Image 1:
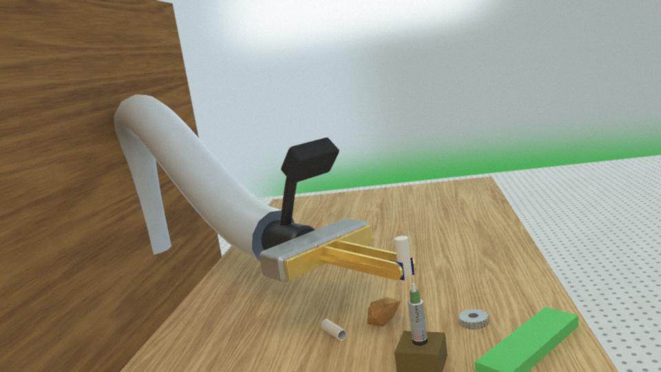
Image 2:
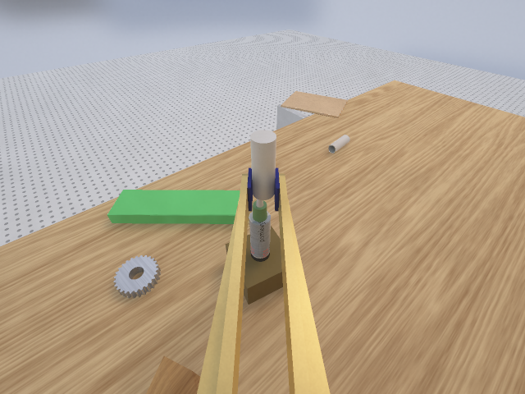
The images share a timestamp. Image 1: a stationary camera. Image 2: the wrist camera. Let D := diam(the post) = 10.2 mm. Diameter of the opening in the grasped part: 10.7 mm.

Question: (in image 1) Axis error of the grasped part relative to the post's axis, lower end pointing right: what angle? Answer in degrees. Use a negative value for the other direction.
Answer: 0
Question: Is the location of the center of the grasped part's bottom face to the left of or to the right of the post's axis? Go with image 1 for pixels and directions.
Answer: left
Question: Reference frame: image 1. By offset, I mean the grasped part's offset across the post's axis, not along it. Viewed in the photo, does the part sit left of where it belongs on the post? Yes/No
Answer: Yes
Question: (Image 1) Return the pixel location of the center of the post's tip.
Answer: [413, 283]
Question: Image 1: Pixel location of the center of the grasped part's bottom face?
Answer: [405, 274]
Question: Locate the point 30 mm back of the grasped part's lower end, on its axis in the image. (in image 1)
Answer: [402, 246]
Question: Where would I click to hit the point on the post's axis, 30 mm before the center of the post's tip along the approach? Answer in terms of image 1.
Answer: [410, 255]
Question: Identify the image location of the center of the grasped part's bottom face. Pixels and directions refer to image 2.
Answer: [263, 193]
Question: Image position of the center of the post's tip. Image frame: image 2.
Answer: [259, 196]
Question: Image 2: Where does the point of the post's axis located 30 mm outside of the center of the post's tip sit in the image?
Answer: [259, 157]
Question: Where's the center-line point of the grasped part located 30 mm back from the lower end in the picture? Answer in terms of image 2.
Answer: [263, 150]
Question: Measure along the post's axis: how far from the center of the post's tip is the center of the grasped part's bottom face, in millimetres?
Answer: 9.2 mm
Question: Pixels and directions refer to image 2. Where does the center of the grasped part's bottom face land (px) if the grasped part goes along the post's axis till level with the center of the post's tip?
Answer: [263, 203]
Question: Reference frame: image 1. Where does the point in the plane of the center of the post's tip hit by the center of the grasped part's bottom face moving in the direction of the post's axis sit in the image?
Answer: [406, 283]
